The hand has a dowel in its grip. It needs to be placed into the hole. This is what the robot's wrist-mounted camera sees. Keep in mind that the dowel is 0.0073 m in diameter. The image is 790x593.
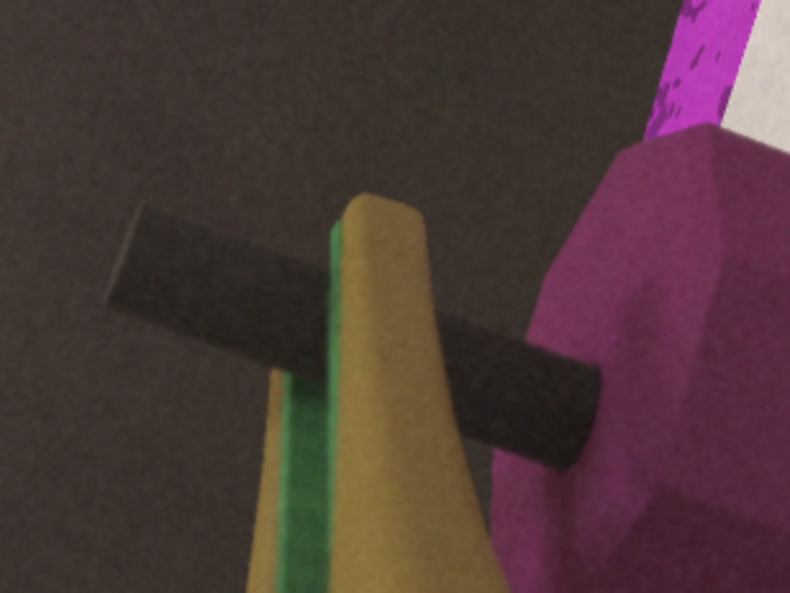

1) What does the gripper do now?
It's lined up and straight, so push it straight in.
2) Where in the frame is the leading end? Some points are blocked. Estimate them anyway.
(574, 417)
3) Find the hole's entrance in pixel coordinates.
(577, 417)
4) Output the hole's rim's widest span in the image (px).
115
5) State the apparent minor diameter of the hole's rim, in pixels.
34
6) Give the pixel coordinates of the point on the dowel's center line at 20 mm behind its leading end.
(298, 317)
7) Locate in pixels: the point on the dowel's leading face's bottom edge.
(557, 470)
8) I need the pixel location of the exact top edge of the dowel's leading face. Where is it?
(591, 365)
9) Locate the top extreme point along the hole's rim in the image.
(594, 363)
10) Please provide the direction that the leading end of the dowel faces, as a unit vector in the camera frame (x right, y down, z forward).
[0.93, 0.36, 0.11]
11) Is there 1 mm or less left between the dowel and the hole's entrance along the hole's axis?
yes
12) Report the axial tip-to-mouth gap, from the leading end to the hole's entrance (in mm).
0
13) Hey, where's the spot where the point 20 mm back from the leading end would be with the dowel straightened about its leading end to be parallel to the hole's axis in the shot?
(298, 317)
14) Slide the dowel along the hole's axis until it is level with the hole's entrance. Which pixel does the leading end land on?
(576, 418)
